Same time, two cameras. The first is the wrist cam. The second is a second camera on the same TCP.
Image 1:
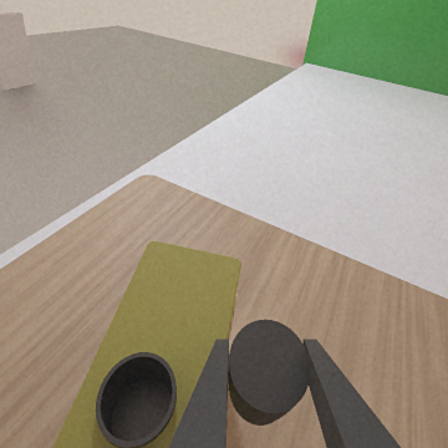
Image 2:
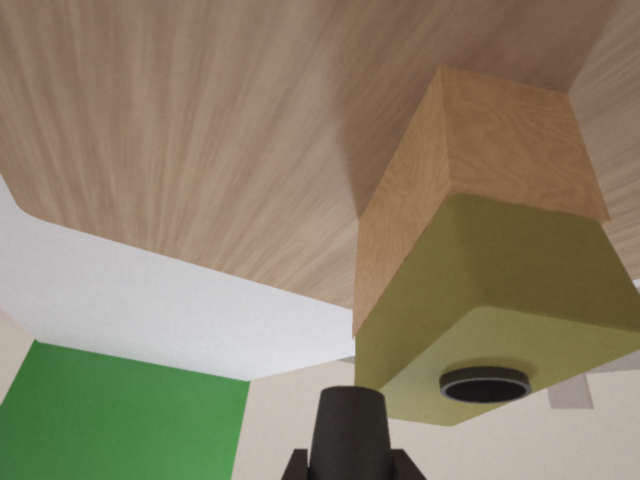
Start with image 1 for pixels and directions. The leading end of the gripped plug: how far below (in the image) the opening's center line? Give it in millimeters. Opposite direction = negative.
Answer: -2.3
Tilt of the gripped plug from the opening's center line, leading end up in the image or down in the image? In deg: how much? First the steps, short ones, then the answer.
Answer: Leading end at (258, 387)
20 mm back along its center line: (266, 368)
If it were straight, that would be at (266, 368)
The difference has a component of 0.0 px down in the image
At about 3.48 px/mm, that's 0.0 / 3.48 = 0.0 mm
Its tail end leans asin(0.0 / 20) = 0° that way
Answer: 0°
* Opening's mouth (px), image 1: (137, 395)
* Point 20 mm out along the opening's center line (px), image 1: (131, 377)
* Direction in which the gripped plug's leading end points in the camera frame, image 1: [-0.09, 0.78, 0.62]
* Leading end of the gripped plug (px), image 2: (352, 395)
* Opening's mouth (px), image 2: (484, 392)
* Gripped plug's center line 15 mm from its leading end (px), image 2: (350, 445)
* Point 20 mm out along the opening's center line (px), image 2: (498, 460)
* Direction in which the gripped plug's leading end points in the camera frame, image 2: [0.09, -0.78, 0.62]
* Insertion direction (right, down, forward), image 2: [0.09, -0.78, 0.62]
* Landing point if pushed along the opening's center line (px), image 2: (352, 381)
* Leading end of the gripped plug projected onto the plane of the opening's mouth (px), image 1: (256, 391)
